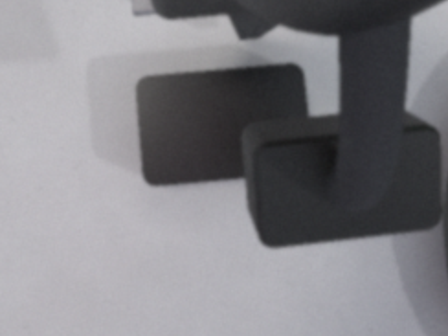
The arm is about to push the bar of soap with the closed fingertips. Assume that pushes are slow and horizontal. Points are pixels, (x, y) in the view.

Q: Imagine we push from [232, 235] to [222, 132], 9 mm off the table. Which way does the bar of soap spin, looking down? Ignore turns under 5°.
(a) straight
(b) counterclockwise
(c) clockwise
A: a
